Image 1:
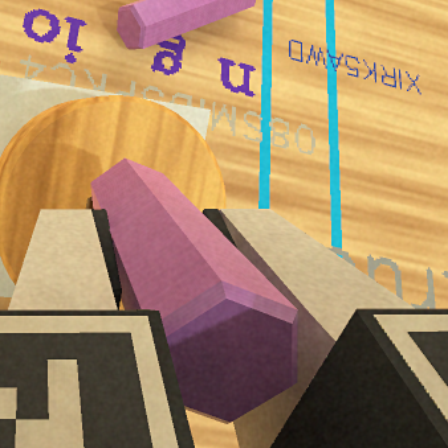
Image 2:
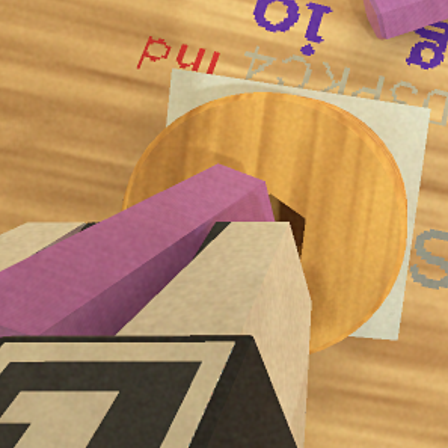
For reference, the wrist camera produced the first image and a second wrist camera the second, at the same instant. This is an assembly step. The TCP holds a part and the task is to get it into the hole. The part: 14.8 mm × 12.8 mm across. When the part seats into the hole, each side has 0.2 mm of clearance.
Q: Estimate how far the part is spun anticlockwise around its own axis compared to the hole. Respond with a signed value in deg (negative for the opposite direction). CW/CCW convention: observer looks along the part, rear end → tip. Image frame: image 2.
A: 17
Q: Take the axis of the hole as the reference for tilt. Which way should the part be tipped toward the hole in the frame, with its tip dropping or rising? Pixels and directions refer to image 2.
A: dropping
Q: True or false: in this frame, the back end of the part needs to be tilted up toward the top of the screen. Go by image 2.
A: True
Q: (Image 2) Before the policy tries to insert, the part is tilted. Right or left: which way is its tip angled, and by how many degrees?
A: Right, 8 degrees
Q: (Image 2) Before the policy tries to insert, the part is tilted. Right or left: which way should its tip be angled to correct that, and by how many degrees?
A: Left, 8 degrees
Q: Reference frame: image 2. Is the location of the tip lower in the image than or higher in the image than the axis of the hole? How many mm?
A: higher, 7.3 mm
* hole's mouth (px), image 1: (114, 220)
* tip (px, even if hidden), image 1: (127, 195)
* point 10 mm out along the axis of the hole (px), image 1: (131, 232)
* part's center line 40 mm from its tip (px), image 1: (205, 324)
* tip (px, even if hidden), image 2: (233, 207)
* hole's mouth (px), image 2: (266, 234)
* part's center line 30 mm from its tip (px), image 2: (103, 297)
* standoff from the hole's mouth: 12.0 mm
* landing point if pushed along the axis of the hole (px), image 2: (254, 195)
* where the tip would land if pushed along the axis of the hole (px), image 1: (107, 185)
